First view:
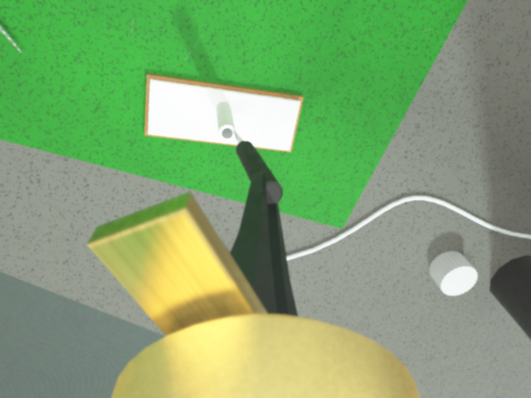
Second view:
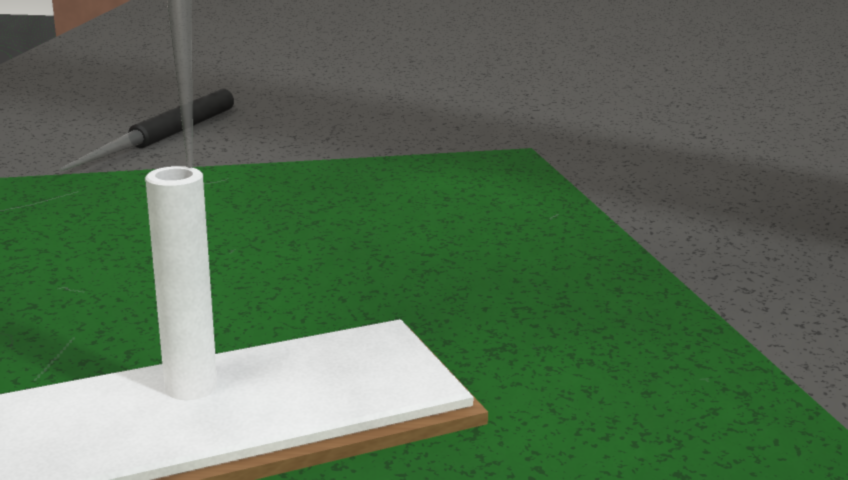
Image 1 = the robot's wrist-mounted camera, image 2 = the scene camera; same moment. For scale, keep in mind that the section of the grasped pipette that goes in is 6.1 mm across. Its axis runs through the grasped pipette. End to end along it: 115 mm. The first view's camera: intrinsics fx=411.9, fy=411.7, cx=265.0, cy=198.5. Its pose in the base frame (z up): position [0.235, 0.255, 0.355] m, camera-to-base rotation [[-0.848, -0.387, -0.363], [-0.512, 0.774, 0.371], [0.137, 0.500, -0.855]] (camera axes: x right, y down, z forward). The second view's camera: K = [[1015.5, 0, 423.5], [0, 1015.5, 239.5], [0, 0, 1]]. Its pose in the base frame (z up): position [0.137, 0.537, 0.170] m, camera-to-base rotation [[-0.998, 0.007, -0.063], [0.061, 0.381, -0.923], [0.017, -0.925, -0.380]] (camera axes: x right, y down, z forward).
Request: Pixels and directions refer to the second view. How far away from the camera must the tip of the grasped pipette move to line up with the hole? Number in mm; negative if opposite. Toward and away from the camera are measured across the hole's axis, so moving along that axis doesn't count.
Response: -3.5

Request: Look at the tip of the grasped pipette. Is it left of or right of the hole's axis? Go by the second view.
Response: right

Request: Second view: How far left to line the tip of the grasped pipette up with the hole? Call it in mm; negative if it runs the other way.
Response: 3.4

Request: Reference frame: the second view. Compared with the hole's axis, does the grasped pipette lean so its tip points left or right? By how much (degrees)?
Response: 0°

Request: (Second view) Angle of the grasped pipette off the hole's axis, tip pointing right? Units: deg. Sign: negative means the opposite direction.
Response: 0

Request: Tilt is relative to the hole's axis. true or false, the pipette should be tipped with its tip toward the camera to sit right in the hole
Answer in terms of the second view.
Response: false
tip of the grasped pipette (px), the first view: [234, 130]
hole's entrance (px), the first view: [227, 133]
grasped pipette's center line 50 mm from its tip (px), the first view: [245, 150]
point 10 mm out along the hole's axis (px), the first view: [228, 139]
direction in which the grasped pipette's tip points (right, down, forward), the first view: [-0.20, -0.37, 0.91]
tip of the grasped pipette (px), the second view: [190, 167]
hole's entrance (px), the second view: [174, 174]
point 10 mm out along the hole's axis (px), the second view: [170, 127]
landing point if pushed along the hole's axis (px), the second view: [190, 168]
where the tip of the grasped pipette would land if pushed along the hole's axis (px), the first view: [234, 130]

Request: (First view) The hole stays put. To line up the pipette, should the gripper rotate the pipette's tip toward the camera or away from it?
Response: Rotate the tip 8° toward the camera.
